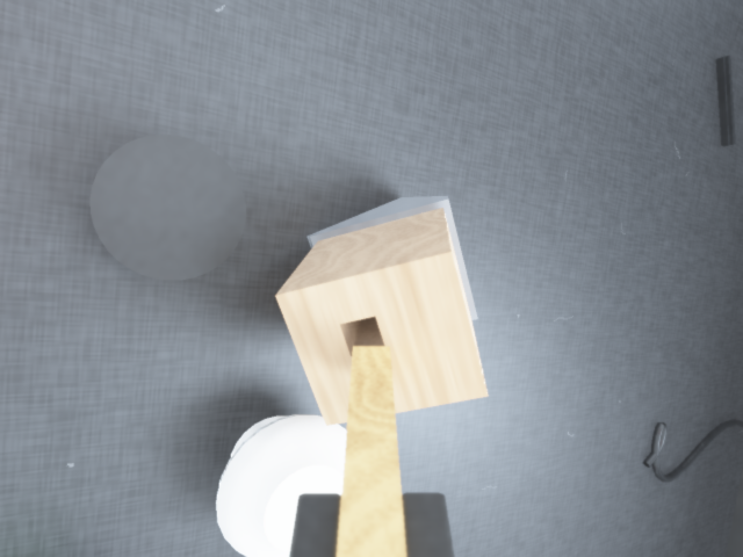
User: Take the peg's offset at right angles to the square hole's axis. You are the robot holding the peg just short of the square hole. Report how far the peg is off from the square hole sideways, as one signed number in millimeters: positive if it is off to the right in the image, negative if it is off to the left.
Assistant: +4.5 mm
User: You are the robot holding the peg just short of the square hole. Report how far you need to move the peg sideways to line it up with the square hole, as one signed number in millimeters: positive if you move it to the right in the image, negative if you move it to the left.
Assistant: -4.5 mm
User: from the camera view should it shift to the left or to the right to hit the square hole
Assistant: to the left
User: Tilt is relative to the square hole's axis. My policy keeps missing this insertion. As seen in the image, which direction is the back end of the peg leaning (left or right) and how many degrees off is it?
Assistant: Right, 6 degrees
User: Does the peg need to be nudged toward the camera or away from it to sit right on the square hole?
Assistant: Toward it
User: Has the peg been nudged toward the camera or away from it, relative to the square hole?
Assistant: Away from it
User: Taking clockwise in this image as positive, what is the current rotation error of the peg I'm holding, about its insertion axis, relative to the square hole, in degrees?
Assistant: +17°
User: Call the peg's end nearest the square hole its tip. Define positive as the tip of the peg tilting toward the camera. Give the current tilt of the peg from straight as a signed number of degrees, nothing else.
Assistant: -2
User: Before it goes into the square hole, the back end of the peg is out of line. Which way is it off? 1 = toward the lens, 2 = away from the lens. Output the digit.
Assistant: 1
